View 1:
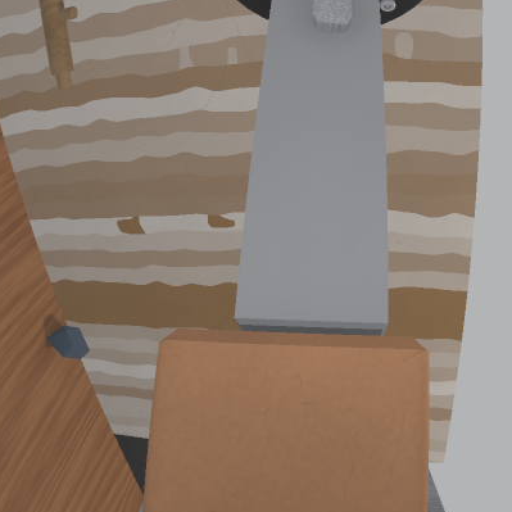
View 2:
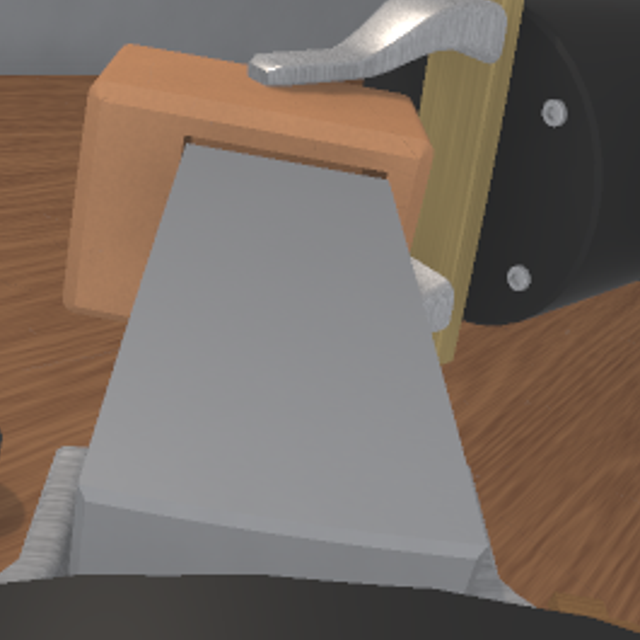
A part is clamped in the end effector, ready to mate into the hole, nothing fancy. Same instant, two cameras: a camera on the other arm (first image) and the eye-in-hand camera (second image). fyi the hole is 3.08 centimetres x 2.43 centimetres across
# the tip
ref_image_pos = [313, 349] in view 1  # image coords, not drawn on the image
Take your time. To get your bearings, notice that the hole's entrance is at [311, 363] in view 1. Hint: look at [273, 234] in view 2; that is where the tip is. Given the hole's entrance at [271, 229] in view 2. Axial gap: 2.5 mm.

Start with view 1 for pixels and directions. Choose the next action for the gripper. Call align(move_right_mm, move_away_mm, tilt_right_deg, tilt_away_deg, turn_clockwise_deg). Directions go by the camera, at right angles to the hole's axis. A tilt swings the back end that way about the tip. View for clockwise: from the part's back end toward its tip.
align(-0.2, 0.2, 0, 0, 0)

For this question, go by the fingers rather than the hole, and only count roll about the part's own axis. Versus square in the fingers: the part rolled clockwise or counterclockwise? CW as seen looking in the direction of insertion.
Clockwise

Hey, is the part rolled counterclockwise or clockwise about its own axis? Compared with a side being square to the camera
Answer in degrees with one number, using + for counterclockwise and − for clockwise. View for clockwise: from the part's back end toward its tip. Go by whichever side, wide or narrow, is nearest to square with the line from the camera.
-3
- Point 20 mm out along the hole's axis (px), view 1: [316, 259]
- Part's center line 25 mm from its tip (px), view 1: [319, 223]
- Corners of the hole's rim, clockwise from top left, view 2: [184, 135], [388, 172], [354, 317], [160, 283]
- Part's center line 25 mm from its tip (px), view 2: [270, 307]
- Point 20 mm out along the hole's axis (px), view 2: [269, 284]
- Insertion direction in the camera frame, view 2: [0.00, -0.31, 0.95]
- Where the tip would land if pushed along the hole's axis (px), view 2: [273, 228]
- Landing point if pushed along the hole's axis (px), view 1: [313, 363]

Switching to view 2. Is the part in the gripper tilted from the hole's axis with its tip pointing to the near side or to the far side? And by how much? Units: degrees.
0 deg
